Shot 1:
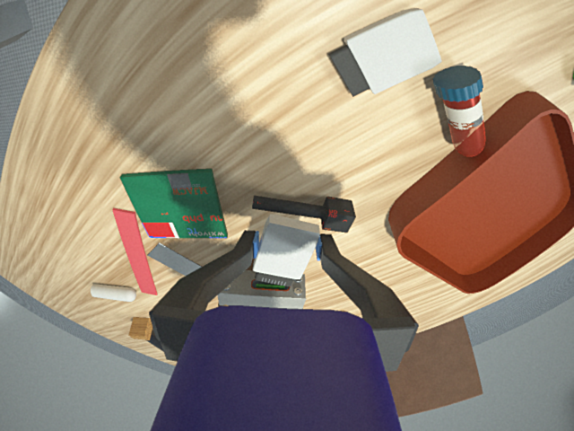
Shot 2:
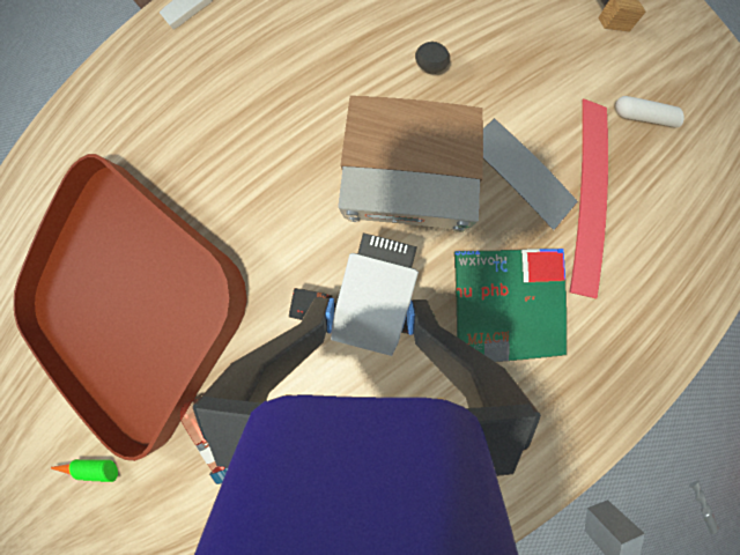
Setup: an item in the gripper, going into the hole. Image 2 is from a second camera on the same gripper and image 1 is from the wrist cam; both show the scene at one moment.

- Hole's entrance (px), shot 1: [270, 285]
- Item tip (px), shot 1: [273, 280]
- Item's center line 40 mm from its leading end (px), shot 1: [290, 235]
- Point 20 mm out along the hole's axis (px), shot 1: [272, 269]
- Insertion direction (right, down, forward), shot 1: [-0.10, 0.71, 0.70]
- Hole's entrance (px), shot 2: [394, 218]
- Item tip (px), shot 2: [390, 239]
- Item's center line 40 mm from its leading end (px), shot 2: [366, 327]
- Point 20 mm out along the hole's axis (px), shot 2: [390, 263]
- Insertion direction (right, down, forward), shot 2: [0.10, -0.99, 0.07]
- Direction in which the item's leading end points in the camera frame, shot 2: [0.25, -0.96, -0.09]
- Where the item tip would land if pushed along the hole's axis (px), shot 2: [392, 216]
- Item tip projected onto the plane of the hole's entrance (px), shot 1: [272, 288]
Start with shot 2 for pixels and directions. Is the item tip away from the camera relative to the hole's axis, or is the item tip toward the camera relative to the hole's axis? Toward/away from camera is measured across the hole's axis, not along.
Toward
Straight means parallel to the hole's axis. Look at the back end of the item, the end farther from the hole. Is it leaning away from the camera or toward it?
Away
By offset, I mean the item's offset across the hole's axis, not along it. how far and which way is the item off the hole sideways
1.1 mm left
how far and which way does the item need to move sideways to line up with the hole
1.1 mm right
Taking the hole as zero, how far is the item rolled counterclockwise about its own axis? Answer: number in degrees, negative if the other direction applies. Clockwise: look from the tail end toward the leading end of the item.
-2
